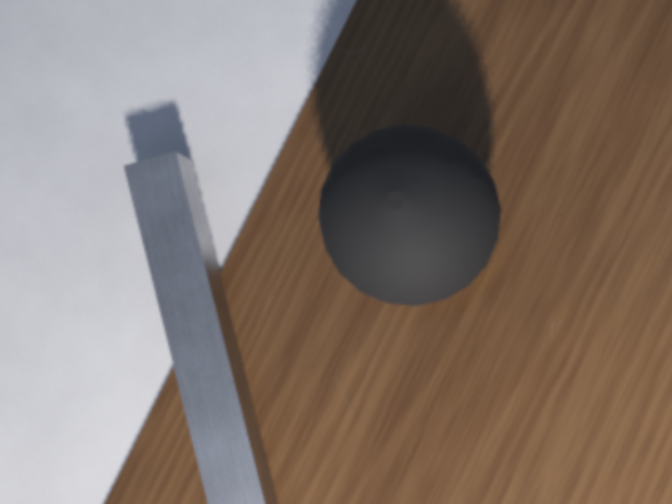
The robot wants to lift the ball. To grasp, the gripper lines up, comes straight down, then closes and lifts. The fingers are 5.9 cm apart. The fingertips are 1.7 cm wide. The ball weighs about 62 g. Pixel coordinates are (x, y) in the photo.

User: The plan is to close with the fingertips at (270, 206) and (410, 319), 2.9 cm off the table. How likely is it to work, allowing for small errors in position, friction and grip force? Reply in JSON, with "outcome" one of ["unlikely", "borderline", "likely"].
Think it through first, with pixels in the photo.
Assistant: Way in: a finger hits the ball at (425, 295).
Answer: {"outcome": "unlikely"}
